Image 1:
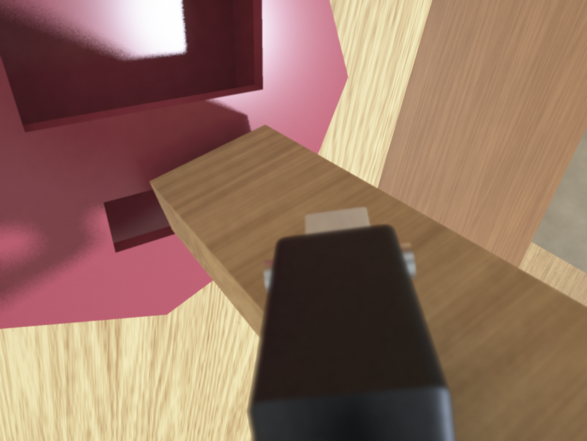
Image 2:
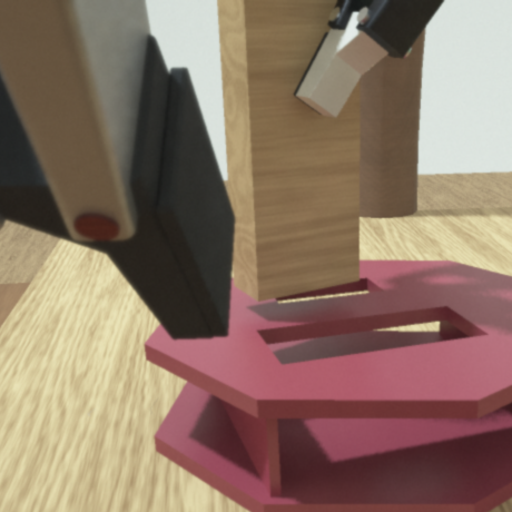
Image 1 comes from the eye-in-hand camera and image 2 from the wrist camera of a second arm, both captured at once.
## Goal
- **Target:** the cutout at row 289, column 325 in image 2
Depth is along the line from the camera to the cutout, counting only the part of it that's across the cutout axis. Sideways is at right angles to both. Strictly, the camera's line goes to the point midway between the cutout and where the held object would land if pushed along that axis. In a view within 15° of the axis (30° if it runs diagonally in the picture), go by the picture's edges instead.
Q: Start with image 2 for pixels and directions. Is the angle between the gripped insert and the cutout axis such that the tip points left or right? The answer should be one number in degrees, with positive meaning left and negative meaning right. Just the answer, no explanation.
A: 1
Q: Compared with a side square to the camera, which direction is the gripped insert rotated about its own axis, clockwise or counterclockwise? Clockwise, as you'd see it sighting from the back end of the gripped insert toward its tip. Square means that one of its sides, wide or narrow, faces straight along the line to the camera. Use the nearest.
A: Counterclockwise
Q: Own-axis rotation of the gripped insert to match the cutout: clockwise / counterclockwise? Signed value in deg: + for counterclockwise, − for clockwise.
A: -13
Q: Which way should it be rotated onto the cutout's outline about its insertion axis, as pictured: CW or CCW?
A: CW
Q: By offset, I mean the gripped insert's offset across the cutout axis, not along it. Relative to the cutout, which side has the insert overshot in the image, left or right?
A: Left
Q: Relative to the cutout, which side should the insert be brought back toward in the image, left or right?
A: Right
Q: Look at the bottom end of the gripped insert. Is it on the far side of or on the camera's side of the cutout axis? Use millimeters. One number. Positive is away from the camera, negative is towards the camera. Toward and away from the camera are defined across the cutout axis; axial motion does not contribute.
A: -15
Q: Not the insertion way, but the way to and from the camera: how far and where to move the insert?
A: 15 mm farther from the camera
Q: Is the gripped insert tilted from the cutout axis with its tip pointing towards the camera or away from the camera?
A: Away
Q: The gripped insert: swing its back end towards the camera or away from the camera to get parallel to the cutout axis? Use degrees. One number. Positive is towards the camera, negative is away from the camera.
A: -3
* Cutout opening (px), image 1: (172, 210)
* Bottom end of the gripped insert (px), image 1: (219, 176)
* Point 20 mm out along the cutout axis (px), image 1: (198, 242)
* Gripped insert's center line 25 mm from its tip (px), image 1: (259, 210)
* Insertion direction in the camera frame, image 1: [-0.55, -0.48, 0.69]
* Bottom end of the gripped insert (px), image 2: (297, 283)
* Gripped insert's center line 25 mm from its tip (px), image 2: (295, 212)
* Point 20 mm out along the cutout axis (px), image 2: (323, 236)
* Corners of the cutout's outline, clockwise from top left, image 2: (266, 288), (367, 277), (384, 290), (279, 303)
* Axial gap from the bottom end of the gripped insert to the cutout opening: 7 mm
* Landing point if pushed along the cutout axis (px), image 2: (298, 303)
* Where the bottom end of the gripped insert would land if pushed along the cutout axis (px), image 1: (208, 167)
